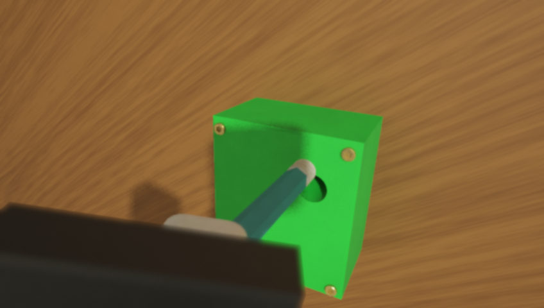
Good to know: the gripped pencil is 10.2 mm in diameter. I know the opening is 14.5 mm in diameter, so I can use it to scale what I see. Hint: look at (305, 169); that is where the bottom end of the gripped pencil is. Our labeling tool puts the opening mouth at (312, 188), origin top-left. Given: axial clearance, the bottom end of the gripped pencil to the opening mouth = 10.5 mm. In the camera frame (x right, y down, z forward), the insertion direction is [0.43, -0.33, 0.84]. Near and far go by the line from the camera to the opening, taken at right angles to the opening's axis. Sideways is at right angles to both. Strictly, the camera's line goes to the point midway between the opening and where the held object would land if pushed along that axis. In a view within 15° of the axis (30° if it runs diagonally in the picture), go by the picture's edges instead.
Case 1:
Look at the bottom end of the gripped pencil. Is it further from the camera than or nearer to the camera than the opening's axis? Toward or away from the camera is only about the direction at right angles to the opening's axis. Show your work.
Leading end at (305, 169), opening at (312, 188)
Gap along the axis ≈ 10.5 mm
Pushed straight in, it lands at (313, 161)
Its miss has a component of 21.3 px nearer to the camera
Scale that way ≈ 1.88 px/mm
Offset = 21.3 / 1.88 = 11.3 mm
=> nearer
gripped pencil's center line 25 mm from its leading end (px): (281, 194)
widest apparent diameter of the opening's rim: 31 px
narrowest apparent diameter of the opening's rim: 26 px
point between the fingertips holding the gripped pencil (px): (201, 267)
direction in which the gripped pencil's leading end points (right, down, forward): [0.43, -0.33, 0.84]
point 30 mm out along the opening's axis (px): (286, 219)
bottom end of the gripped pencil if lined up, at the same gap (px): (304, 198)
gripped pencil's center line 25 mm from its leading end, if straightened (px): (281, 194)
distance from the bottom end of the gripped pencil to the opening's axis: 13.8 mm
